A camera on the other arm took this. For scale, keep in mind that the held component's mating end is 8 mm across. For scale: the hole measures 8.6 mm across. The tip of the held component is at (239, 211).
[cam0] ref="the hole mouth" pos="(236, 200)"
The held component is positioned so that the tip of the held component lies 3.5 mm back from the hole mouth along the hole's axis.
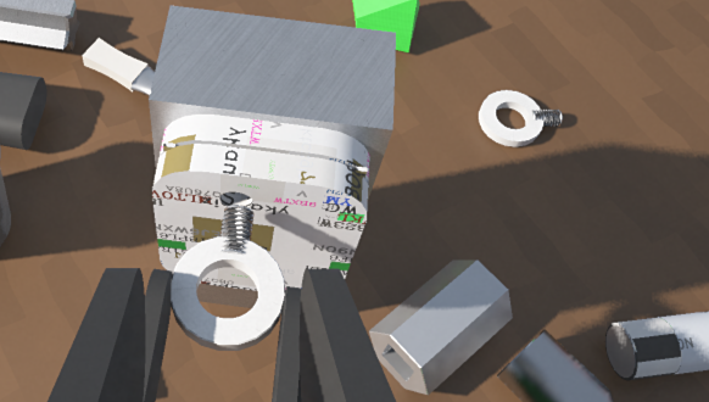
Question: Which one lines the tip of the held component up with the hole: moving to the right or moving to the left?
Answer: Left
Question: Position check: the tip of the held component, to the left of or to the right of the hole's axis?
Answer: Right
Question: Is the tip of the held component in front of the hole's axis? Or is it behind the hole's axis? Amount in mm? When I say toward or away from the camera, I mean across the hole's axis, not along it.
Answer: In front, 0.7 mm
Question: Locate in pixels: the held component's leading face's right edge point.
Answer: (254, 213)
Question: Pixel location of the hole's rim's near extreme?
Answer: (237, 192)
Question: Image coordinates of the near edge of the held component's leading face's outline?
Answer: (240, 204)
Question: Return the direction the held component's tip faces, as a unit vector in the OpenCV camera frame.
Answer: [0.13, -0.84, 0.52]
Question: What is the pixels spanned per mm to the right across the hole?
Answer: 3.9
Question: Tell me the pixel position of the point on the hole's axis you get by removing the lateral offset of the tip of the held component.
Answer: (234, 212)
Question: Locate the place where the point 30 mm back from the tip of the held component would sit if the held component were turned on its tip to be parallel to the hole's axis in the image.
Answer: (223, 324)
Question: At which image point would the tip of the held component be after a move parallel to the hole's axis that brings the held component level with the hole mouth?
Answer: (240, 199)
